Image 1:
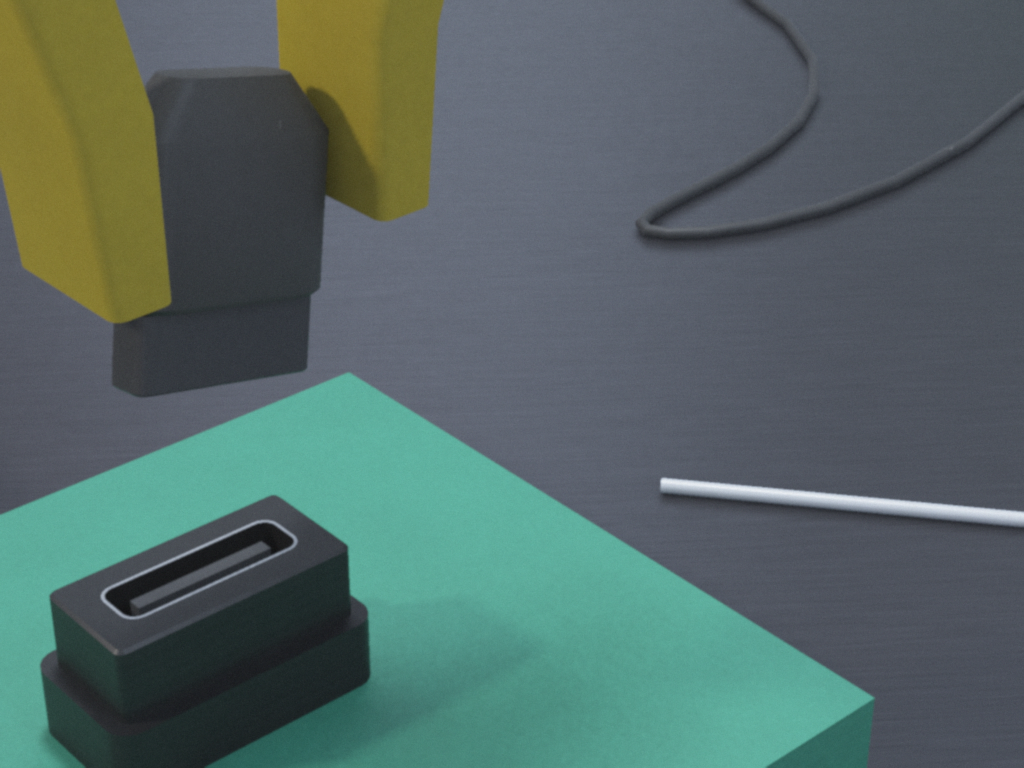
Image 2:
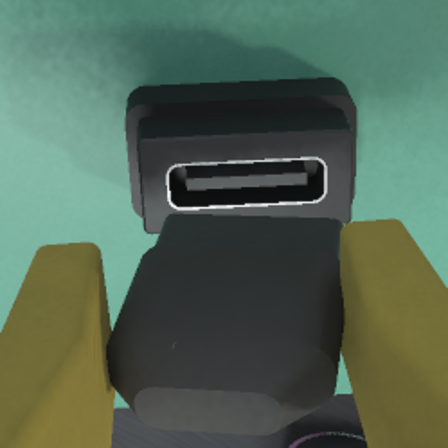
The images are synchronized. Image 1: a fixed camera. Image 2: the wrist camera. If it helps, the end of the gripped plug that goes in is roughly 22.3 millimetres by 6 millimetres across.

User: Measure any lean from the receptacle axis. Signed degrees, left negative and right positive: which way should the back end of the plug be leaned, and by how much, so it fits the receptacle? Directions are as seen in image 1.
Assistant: -7°

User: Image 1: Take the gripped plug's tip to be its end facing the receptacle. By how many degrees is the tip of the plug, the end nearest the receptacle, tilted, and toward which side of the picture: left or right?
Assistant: 7° to the left

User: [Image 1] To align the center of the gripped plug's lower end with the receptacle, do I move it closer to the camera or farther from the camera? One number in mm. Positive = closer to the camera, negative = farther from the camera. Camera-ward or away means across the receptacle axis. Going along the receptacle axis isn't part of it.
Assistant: -3.1

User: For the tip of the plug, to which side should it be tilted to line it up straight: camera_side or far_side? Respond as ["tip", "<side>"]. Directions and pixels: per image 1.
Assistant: ["tip", "far_side"]

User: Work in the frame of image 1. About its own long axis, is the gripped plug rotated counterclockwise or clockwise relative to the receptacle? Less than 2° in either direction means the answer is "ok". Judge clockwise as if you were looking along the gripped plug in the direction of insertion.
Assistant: ok
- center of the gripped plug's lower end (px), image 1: (211, 377)
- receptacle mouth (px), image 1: (201, 568)
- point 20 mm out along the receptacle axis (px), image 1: (188, 417)
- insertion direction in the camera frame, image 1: [0.00, 0.86, 0.50]
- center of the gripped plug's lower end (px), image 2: (254, 235)
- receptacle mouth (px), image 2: (247, 183)
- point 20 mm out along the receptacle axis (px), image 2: (257, 242)
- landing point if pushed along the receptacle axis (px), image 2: (240, 157)
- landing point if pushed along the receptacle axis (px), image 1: (227, 581)

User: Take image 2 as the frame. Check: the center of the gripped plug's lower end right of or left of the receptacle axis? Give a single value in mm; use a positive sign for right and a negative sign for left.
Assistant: -0.3
